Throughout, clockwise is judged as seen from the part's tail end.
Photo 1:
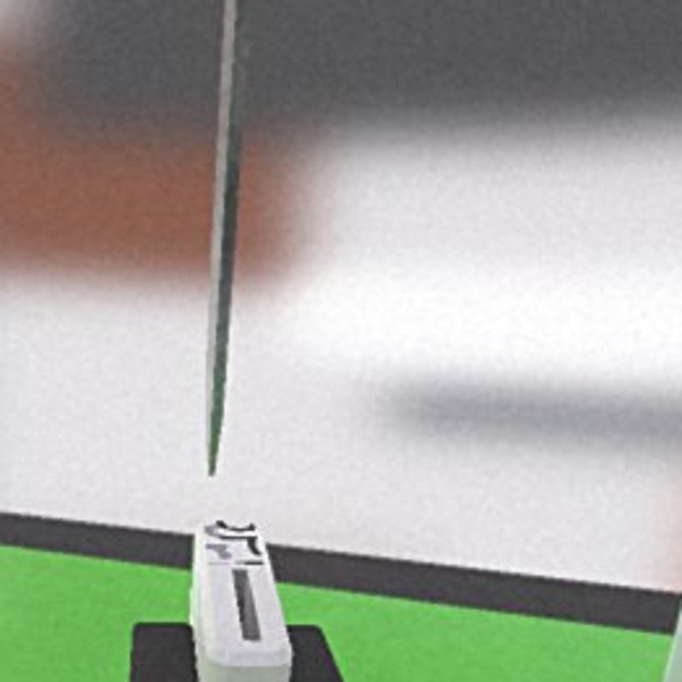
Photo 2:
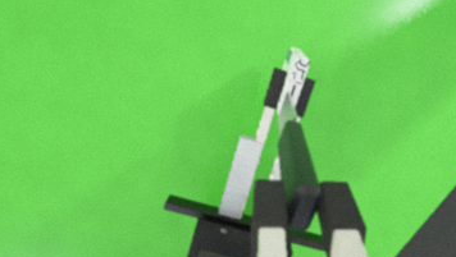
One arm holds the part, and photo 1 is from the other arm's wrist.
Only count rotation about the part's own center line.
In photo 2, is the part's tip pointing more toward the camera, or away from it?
away

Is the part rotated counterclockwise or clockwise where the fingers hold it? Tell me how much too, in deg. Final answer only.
clockwise, 16 deg
